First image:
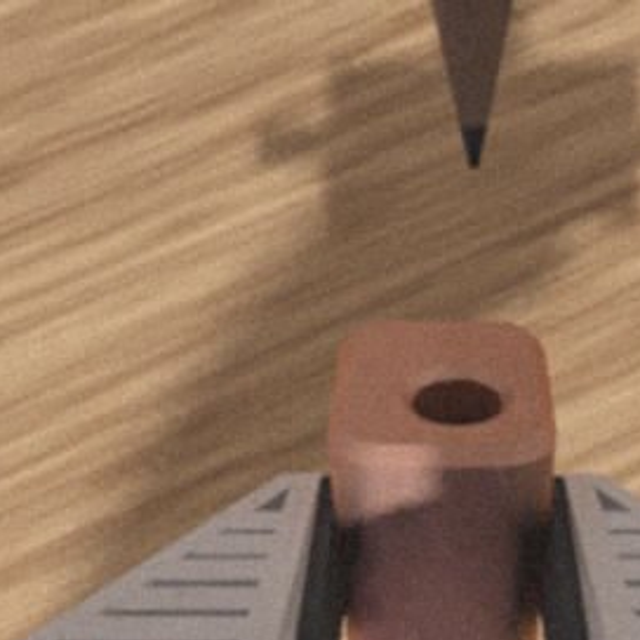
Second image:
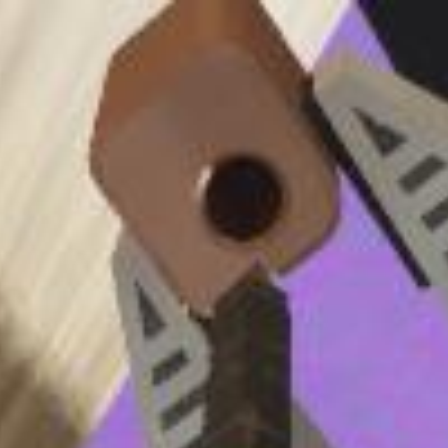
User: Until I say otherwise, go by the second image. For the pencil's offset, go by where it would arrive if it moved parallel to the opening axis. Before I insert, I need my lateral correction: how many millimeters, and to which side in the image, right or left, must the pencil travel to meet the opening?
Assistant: 1 mm, left

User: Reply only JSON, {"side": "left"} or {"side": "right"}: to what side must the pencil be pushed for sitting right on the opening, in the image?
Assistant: {"side": "left"}

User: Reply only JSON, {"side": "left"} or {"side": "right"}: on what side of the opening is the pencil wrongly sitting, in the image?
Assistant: {"side": "right"}

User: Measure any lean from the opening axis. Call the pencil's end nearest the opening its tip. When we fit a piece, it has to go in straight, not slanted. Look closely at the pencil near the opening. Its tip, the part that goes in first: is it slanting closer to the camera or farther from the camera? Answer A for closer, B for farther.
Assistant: A
